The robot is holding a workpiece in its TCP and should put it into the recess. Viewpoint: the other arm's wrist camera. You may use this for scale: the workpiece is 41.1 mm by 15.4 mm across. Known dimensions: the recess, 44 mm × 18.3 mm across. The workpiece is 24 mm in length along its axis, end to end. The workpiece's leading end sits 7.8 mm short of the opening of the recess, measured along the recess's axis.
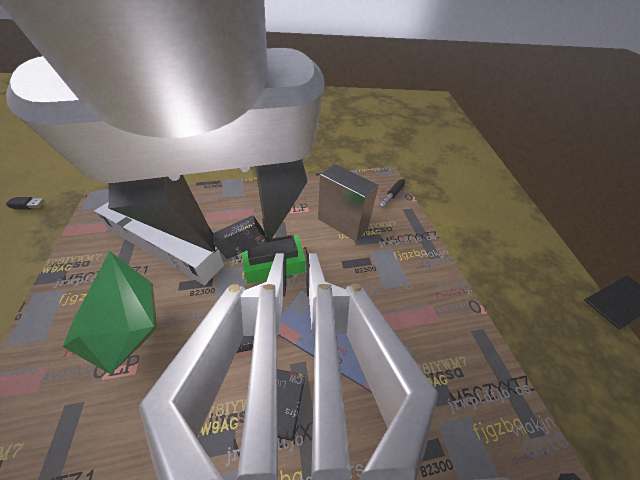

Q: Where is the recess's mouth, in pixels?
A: [271, 246]
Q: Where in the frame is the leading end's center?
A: [246, 245]
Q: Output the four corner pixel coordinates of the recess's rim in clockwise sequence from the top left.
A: [248, 243], [291, 235], [295, 249], [250, 257]
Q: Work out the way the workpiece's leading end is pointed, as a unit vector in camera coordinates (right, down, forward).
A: [0.33, 0.66, 0.68]
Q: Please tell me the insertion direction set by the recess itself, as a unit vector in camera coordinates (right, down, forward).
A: [-0.04, 0.66, 0.75]
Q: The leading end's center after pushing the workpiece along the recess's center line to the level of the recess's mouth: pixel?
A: [247, 250]
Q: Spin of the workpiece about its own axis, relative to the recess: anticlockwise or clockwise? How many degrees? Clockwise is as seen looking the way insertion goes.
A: 0°
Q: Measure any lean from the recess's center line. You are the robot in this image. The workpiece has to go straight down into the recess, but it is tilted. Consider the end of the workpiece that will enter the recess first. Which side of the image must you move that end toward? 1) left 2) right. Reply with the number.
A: 1
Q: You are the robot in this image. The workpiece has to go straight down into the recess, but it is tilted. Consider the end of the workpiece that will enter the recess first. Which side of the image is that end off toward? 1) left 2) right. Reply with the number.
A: 2
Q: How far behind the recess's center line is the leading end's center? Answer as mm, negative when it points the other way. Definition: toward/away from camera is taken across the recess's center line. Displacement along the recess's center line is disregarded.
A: 0
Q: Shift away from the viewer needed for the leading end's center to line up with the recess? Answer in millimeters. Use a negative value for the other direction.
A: 0
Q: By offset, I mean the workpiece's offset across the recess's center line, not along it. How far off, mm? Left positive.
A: 23 mm
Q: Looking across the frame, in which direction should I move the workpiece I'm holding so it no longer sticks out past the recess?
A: To the right.
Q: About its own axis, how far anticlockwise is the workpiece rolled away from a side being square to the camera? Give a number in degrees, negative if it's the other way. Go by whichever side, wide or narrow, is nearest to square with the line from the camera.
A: -21
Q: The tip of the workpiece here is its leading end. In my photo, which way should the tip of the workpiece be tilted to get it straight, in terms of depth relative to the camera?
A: Away from the camera
